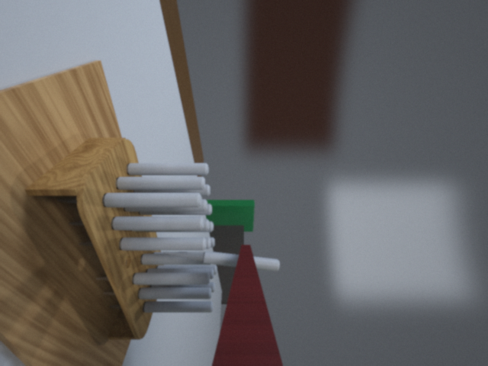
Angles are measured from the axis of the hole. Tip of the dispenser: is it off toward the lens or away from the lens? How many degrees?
Toward the lens, 6°
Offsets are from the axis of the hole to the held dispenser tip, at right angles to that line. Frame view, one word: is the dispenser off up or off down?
up
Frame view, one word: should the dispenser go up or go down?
down
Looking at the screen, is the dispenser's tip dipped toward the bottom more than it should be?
No
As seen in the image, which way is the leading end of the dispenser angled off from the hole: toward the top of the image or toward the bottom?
top
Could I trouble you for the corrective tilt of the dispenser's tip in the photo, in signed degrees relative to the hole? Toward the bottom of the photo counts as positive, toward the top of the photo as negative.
+6°
